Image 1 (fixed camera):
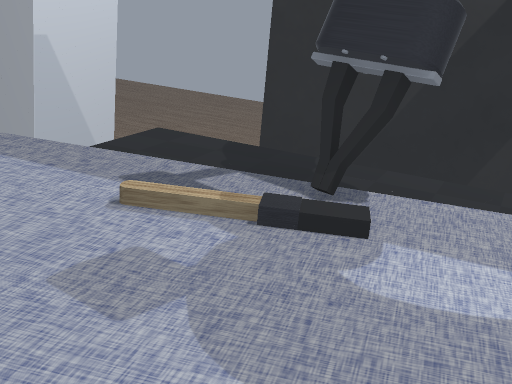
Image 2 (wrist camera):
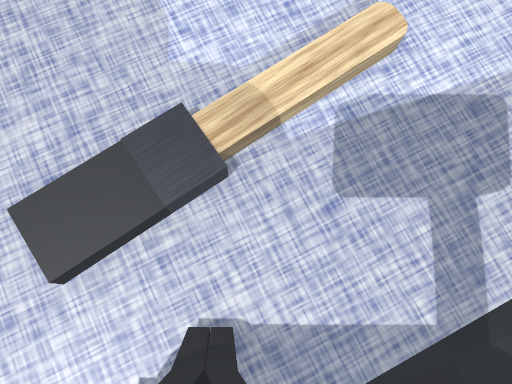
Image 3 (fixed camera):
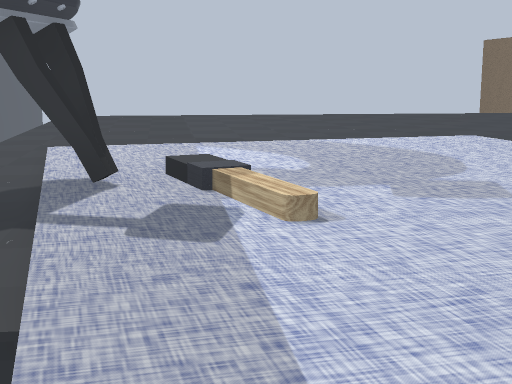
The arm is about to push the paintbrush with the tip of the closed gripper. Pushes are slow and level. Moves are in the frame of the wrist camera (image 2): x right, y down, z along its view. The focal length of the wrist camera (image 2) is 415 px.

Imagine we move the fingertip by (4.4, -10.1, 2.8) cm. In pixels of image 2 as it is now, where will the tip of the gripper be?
(327, 68)

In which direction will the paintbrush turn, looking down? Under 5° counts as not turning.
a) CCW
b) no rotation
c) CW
a
